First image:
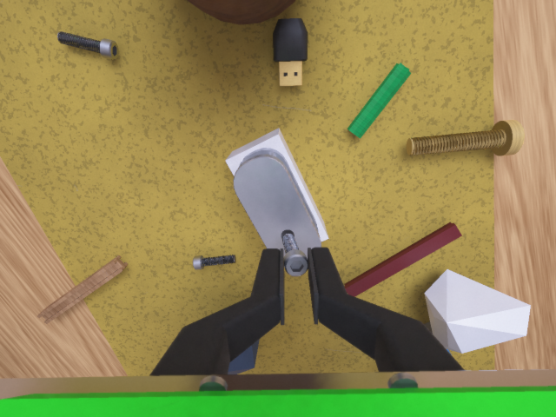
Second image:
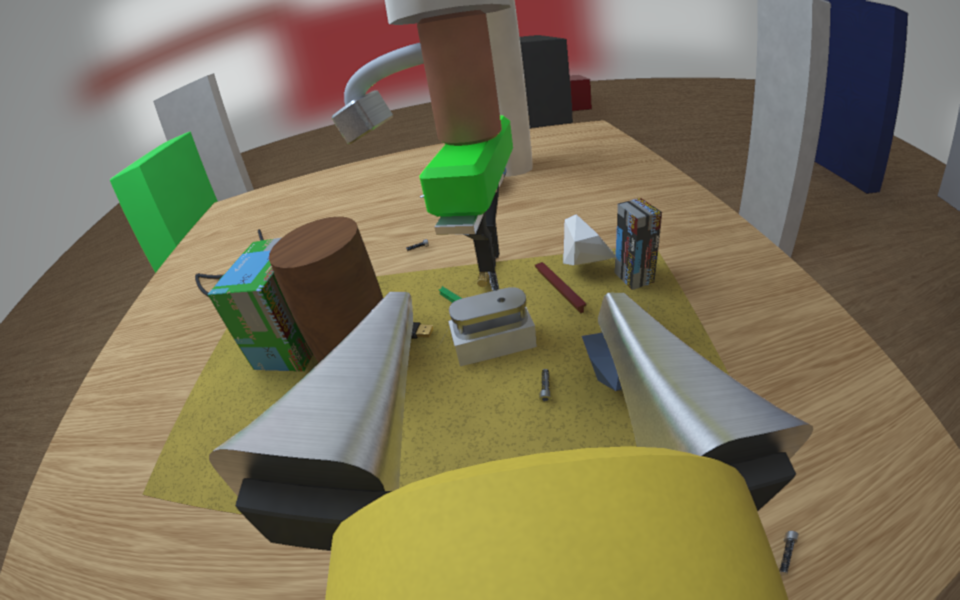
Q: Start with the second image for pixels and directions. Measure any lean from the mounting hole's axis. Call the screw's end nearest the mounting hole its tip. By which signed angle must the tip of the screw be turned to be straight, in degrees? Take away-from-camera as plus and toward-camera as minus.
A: +7.2°
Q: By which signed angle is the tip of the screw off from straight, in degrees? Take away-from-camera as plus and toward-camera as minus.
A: -7.2°
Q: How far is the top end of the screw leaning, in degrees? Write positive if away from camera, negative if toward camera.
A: +7.2°
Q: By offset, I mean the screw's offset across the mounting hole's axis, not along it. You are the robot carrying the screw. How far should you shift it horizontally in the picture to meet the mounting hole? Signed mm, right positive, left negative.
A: +3.1 mm
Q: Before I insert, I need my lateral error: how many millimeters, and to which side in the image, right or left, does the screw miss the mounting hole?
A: 3.1 mm, left
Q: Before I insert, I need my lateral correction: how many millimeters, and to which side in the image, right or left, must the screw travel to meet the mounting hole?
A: 3.1 mm, right
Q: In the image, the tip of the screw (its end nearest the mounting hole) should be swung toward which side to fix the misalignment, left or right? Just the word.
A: left
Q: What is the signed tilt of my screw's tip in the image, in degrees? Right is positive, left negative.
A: 3.5°
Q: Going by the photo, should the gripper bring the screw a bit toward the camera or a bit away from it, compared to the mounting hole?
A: A bit toward the camera, 1.2 mm.
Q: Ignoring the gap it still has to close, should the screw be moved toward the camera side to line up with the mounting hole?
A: Yes
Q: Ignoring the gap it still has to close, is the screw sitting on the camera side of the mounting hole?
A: No
